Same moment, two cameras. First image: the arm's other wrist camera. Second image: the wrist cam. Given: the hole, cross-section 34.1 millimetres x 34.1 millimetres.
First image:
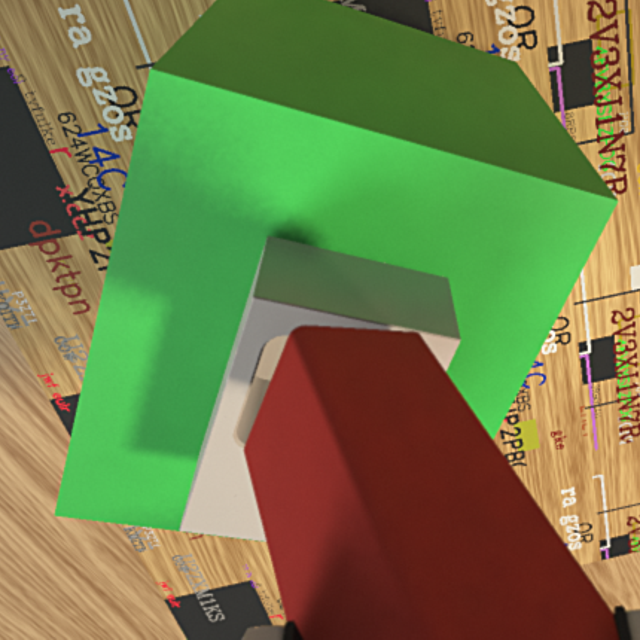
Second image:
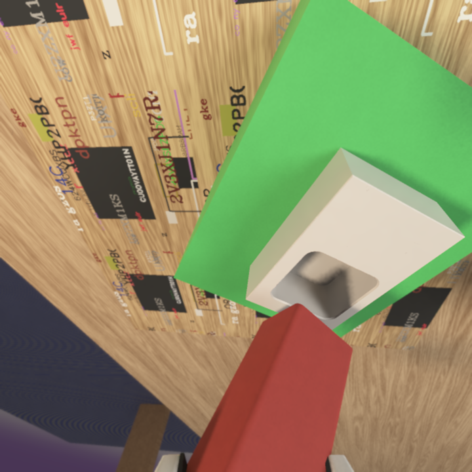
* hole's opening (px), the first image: (323, 405)
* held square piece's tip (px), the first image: (336, 392)
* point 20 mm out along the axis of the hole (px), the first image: (318, 487)
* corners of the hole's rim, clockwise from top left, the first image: (269, 333), (418, 363), (371, 467), (231, 445)
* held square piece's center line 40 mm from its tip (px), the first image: (424, 583)
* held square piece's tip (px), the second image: (303, 335)
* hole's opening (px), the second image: (321, 289)
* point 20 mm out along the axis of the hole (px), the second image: (327, 331)
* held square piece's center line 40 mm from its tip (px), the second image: (267, 433)
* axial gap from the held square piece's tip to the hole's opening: 1.27 cm
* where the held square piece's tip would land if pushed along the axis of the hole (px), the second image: (302, 310)
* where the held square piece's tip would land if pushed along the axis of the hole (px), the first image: (338, 345)
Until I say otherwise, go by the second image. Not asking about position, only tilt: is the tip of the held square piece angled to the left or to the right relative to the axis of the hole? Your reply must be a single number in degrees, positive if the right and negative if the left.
20
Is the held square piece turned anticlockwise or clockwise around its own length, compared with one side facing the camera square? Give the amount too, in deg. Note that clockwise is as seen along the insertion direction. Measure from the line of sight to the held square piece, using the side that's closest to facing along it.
clockwise, 28°
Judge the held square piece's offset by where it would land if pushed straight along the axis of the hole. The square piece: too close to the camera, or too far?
Too far
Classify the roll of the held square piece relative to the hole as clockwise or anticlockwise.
clockwise
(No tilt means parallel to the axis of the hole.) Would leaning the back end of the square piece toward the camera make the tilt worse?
Yes
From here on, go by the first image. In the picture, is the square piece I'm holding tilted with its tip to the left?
Yes
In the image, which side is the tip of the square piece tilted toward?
Left
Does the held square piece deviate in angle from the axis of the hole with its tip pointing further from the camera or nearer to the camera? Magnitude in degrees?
further, 3°
